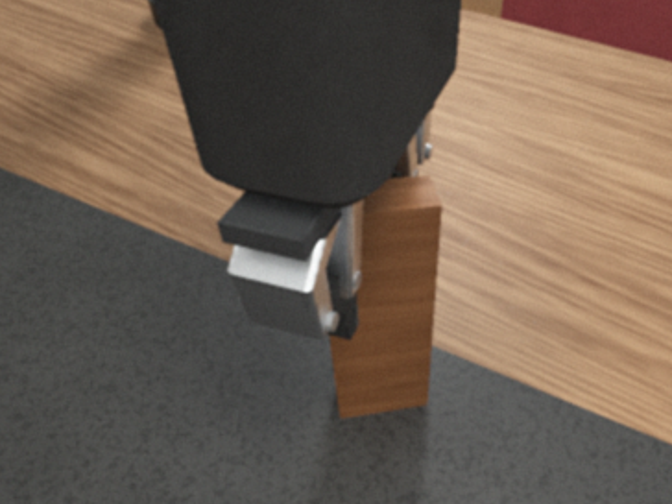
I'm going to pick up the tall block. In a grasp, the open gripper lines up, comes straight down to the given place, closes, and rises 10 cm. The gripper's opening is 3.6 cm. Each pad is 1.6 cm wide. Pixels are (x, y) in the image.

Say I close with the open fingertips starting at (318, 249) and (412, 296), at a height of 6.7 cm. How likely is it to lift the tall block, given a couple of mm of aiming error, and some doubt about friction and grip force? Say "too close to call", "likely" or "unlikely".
too close to call
